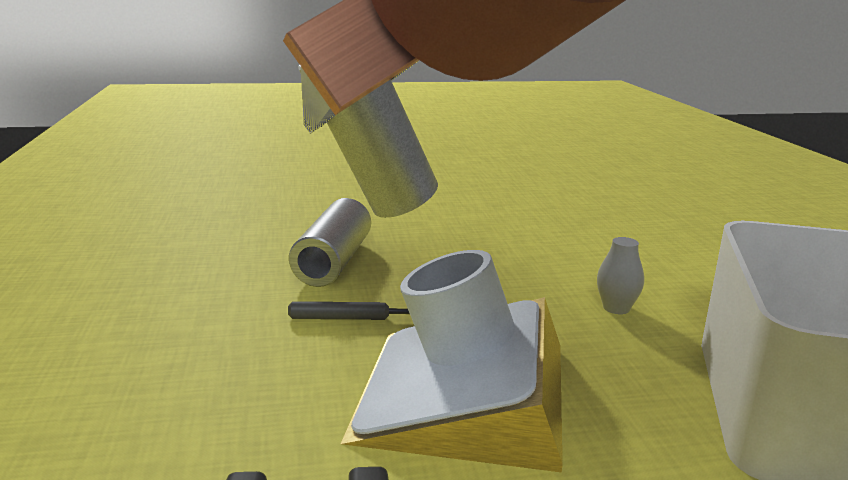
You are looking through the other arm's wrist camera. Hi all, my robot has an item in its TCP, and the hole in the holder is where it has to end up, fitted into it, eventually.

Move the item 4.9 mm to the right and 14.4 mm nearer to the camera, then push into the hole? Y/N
No. Swing the item's tail end 5° to the right and 11° further from the camera, pivoting on its tip. Then make that move, and guide it straight in.
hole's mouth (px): (445,271)
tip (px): (405,196)
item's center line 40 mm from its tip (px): (365,115)
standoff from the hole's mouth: 33.0 mm
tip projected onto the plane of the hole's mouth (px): (430,264)
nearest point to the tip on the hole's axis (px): (419,200)
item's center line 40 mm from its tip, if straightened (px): (372,108)
